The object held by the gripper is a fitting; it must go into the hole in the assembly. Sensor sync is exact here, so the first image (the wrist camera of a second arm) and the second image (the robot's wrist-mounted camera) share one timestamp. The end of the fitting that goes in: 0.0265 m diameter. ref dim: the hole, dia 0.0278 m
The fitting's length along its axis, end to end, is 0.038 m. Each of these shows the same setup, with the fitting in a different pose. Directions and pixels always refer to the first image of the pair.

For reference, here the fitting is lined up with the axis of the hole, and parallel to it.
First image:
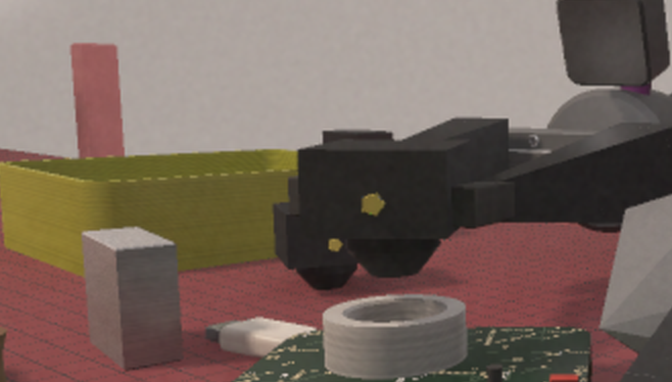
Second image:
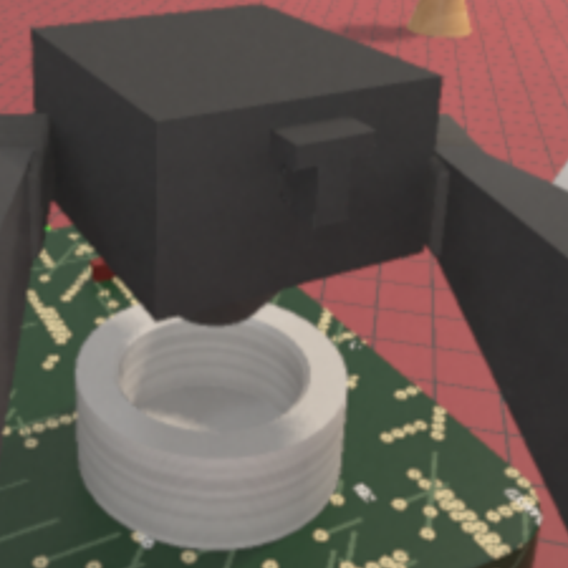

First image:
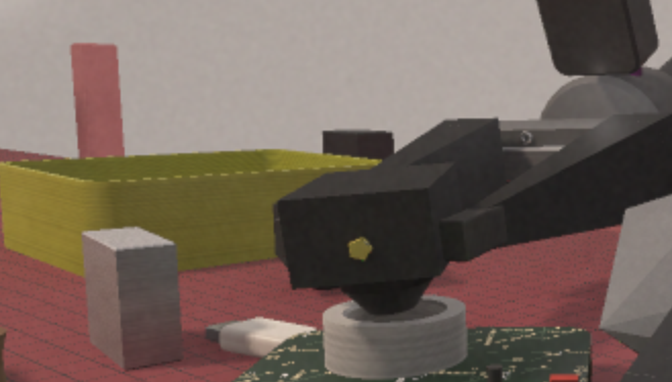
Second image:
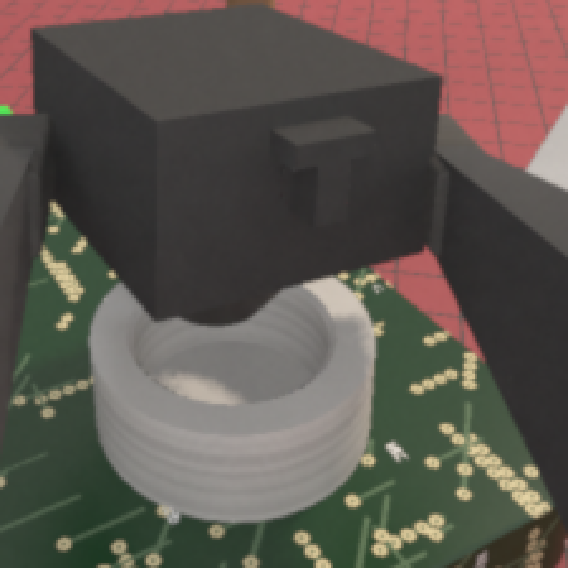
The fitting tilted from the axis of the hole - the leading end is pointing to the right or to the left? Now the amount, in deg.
6 deg right

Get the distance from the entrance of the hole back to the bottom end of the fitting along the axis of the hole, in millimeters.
1.8

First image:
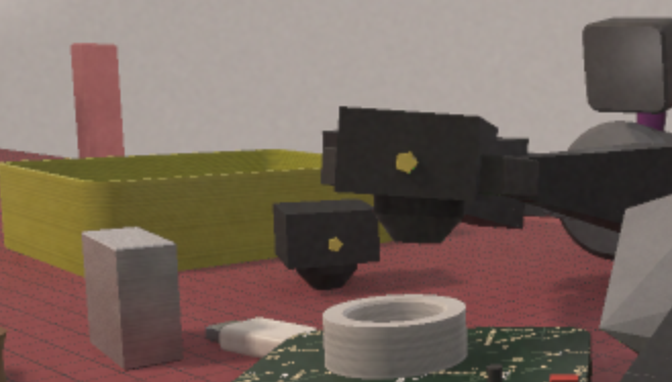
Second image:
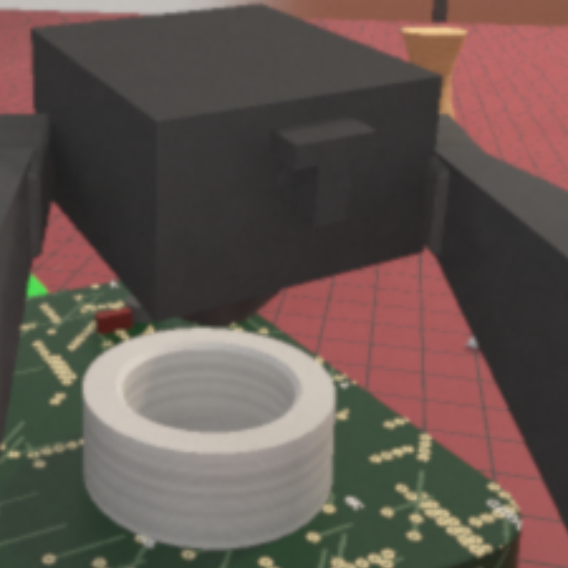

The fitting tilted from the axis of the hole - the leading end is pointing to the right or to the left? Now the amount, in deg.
5 deg left

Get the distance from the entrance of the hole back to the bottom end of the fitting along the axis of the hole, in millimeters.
18.6

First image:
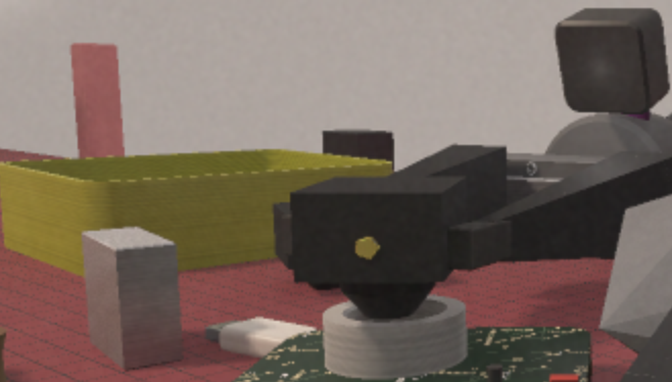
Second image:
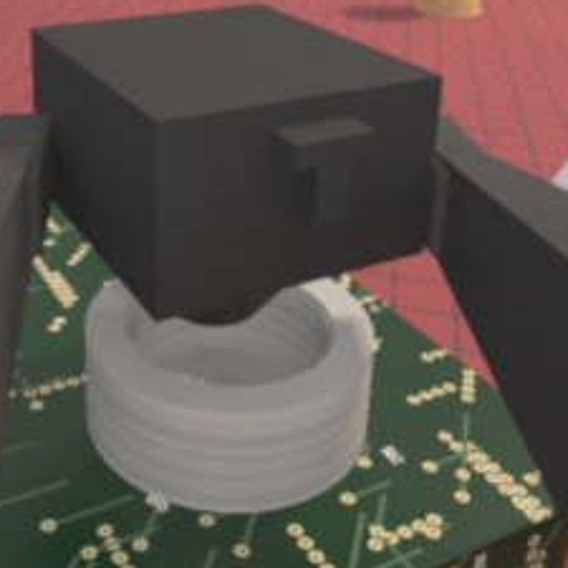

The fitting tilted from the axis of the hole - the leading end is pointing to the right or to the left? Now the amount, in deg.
0 deg

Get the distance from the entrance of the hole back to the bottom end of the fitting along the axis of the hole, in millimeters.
0.1

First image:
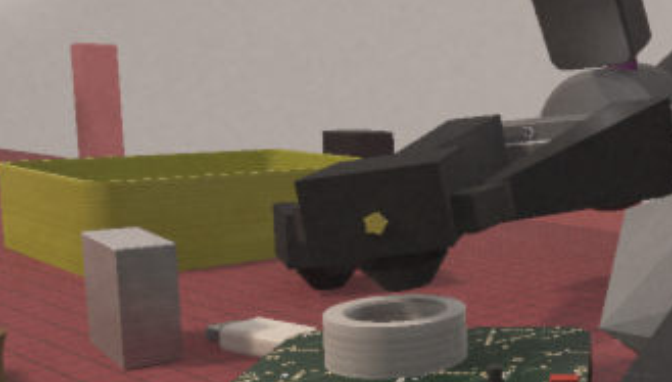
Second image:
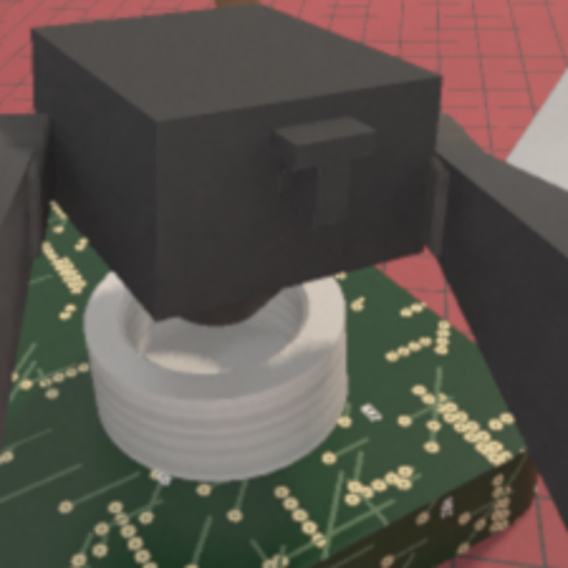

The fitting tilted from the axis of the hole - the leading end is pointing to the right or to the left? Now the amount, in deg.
9 deg right

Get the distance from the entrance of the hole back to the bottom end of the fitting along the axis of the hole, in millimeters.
6.1
